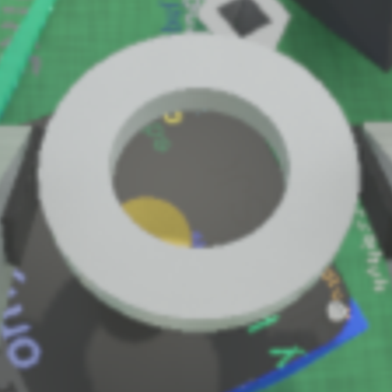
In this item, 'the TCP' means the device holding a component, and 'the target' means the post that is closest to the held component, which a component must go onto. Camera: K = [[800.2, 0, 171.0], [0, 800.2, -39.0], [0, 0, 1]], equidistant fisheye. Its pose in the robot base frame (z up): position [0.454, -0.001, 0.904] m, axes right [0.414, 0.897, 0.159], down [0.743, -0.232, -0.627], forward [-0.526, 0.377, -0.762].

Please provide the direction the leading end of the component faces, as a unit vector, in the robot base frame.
[0.09, 0.14, -0.99]
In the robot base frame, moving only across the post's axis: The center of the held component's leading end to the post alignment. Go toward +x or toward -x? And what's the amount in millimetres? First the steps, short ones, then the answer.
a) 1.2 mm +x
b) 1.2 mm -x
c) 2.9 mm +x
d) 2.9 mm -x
Move to the right ≈ -6.5 mm, along [0.59, 0.80, 0.08]
Move further from the camera ≈ -1.1 mm, along [-0.81, 0.59, 0.06]
x: -6.5 × 0.59 + -1.1 × -0.81 = -2.9 mm
=> d
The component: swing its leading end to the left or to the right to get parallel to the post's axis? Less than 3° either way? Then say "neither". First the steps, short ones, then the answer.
Leading end at x=198, y=183
10 mm back along its center line: x=200, y=154
If it were straight, that would be at x=205, y=158
The difference has a component of 6.1 px to the left
At about 6.92 px/mm, that's 6.1 / 6.92 = 0.9 mm
Its tail end leans asin(0.9 / 10) = 5° that way, so its leading end points to the right
=> left
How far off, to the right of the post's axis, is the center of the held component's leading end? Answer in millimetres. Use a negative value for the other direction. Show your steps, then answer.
Leading end at x=198, y=183, post at x=147, y=238
Gap along the axis ≈ 30.1 mm
Pushed straight on, it lands at x=182, y=240
Its miss has a component of 34.5 px to the right
Scale that way ≈ 5.3 px/mm
Offset = 34.5 / 5.3 = 6.5 mm
=> +6.5
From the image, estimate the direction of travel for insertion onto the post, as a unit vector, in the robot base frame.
[0.00, 0.10, -1.00]
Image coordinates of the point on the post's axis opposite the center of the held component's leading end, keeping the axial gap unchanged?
x=156, y=180
